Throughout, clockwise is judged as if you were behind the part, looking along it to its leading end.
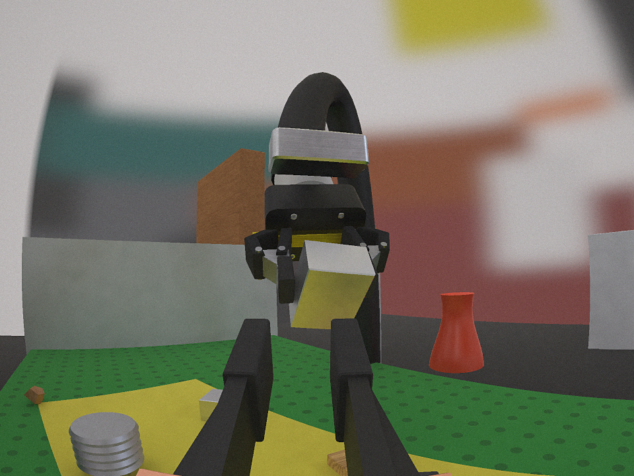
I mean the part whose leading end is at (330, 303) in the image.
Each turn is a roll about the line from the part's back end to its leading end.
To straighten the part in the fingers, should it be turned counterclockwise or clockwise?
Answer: clockwise

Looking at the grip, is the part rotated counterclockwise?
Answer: yes

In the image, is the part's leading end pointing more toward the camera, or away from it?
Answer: toward
